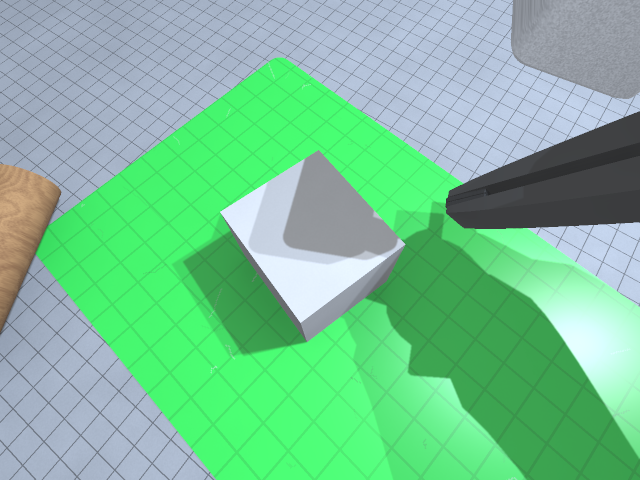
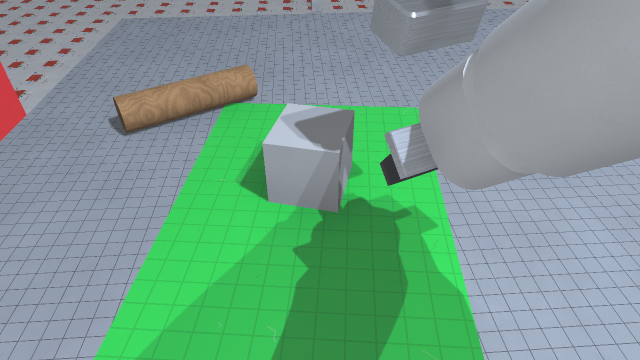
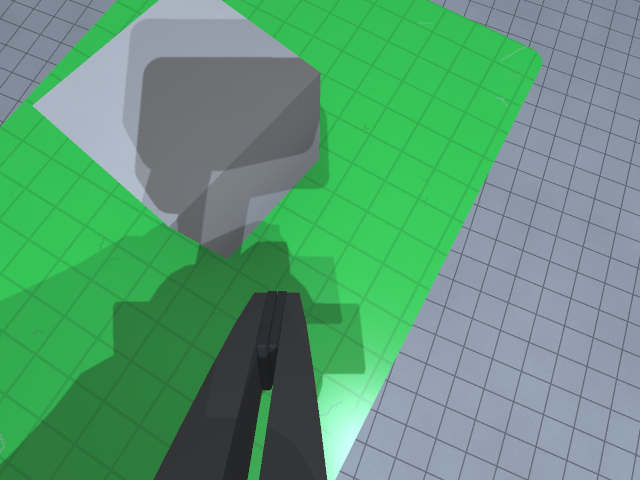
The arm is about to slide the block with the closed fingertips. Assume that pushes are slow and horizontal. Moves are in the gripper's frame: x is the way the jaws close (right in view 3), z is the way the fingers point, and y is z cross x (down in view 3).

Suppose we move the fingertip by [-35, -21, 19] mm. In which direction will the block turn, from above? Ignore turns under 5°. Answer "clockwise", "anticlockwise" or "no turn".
clockwise

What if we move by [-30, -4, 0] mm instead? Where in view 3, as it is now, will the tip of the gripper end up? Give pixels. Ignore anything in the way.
[166, 299]

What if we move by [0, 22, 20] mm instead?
[288, 317]
